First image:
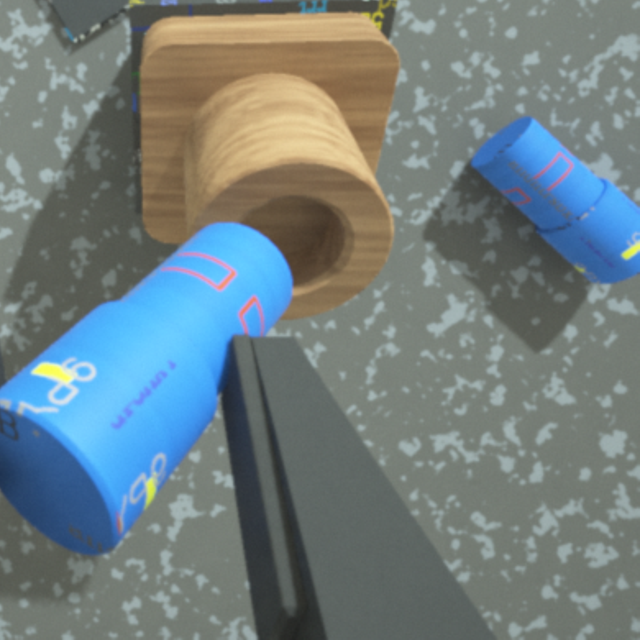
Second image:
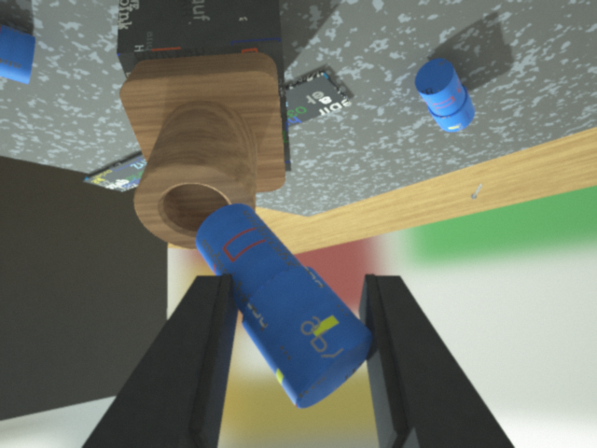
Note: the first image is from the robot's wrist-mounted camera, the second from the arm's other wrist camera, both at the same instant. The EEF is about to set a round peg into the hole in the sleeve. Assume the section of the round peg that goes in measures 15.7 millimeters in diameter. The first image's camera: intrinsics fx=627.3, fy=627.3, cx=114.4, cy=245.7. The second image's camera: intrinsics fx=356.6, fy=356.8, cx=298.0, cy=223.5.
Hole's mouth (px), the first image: (288, 248)
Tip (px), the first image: (237, 275)
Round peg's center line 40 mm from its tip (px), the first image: (41, 479)
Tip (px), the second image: (227, 231)
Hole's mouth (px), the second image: (196, 212)
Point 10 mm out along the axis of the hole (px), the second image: (190, 242)
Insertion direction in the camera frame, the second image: [-0.06, -0.70, 0.71]
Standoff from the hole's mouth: 6.8 mm
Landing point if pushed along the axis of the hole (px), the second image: (229, 211)
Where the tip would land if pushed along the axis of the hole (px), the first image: (232, 245)

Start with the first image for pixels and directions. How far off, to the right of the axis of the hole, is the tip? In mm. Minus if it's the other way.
-7.6

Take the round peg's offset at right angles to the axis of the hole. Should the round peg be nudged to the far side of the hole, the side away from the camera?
Yes

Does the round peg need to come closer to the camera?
No.

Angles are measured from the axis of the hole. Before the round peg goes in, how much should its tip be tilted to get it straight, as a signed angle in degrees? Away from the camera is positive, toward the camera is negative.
-13°

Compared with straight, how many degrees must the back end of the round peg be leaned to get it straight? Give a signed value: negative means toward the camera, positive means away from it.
+13°
